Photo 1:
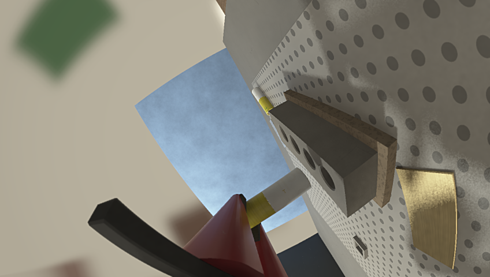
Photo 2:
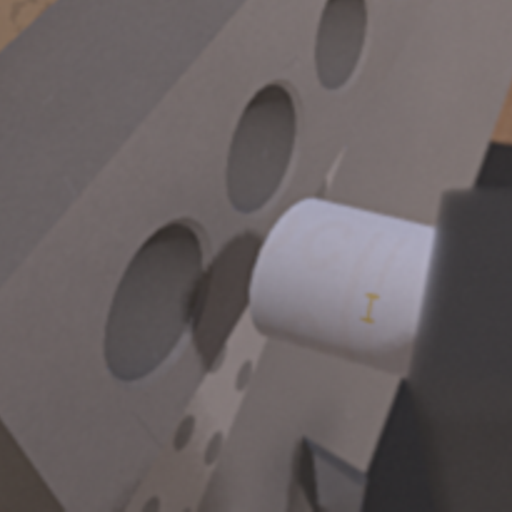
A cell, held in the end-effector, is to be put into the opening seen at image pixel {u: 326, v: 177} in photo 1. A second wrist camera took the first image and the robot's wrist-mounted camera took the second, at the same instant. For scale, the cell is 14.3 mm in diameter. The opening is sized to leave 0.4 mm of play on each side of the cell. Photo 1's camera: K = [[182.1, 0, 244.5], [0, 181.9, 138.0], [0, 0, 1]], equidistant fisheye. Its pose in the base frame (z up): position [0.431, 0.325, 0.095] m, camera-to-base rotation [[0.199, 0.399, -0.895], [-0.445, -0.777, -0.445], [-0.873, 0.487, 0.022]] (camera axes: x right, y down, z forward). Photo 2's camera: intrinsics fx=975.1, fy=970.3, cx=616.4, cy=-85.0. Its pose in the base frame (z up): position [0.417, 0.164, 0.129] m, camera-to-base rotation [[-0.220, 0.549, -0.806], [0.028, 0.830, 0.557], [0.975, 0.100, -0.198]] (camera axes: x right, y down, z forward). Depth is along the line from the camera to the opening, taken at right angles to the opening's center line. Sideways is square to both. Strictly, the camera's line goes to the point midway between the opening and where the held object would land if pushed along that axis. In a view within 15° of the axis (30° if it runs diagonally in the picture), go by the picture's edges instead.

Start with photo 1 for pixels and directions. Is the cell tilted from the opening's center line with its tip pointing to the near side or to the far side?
far side
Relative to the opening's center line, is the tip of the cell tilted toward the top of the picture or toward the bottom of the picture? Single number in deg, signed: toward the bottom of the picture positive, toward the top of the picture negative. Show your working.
Tip at [304, 177]
30 mm back along its center line: [258, 208]
If it were straight, that would be at [256, 204]
The difference has a component of 5.2 px toward the bottom of the picture
At about 1.8 px/mm, that's 5.2 / 1.8 = 2.9 mm
Its tail end leans asin(2.9 / 30) = 6° that way, so its tip points toward the top of the picture
Answer: -6
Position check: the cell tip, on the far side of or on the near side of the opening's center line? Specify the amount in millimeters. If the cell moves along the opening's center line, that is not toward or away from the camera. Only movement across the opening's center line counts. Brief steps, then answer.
Photo 1: tip at [304, 177], opening at [326, 177]
Photo 2: tip at [291, 266], opening at [162, 301]
Let g be the gap along the axis, d the offset away from photo 1's camera, and s the offset downward in photo 1
s ≈ -6.7 mm
In photo 1 it looks 10.4 mm out along the axis: 0.97 g + 0.25 d + 0.01 s = 10.4
In photo 2 it looks -5.8 mm across the axis (down is positive): -0.94 d + 0.33 s = -5.8
Solving: g = 9.8 mm, d = 3.8 mm
Answer: 3.8 mm to the far side
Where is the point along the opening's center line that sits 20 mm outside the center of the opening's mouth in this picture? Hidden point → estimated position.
[294, 197]
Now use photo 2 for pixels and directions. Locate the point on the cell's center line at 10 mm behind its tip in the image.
[373, 288]
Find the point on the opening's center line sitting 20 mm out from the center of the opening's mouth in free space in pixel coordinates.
[344, 338]
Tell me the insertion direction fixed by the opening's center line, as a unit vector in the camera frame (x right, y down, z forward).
[-0.98, -0.10, 0.20]
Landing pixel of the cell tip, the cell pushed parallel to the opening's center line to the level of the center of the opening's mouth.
[208, 250]
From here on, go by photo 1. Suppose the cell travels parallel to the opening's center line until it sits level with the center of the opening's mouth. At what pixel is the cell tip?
[318, 168]
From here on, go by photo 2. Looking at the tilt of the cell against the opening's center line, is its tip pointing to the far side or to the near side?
far side
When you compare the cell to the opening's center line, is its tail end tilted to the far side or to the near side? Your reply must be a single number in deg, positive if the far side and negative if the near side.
-5
